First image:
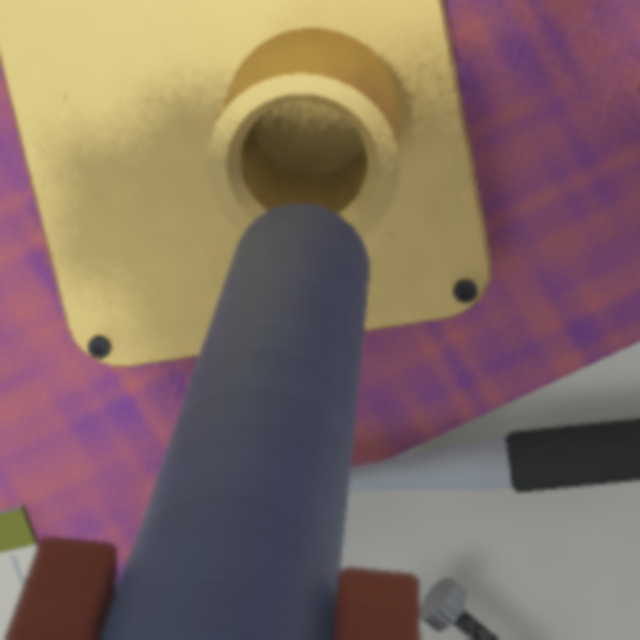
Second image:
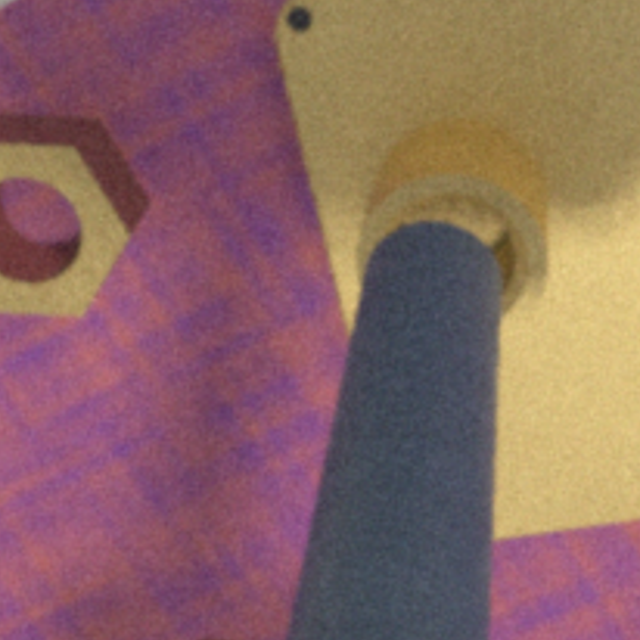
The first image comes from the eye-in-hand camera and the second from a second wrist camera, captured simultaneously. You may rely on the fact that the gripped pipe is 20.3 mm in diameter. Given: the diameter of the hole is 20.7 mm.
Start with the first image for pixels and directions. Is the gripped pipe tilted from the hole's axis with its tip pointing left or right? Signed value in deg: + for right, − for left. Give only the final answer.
1

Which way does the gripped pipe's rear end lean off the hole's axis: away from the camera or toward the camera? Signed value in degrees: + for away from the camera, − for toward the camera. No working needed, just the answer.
-3

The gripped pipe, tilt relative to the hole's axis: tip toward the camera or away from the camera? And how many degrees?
3 degrees away

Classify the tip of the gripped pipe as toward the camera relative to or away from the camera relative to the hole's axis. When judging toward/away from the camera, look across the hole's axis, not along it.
away

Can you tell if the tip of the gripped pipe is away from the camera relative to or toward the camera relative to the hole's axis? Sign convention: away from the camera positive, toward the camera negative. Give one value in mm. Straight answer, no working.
6.9
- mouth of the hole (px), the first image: [302, 166]
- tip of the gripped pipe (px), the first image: [301, 268]
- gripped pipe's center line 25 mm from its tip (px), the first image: [287, 334]
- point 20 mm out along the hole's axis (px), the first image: [294, 212]
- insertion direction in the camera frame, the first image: [0.09, -0.26, 0.96]
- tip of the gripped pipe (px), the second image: [432, 283]
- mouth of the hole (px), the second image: [451, 264]
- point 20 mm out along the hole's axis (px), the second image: [444, 316]
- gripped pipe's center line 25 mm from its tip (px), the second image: [421, 369]
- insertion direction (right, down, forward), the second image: [0.07, -0.32, 0.94]
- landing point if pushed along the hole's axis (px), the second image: [442, 222]
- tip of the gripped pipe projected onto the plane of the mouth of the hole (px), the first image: [311, 209]

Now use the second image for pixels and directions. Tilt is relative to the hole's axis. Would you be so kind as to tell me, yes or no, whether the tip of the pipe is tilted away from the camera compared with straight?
No

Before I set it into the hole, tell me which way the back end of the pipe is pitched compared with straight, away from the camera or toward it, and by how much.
Away from the camera by 3°
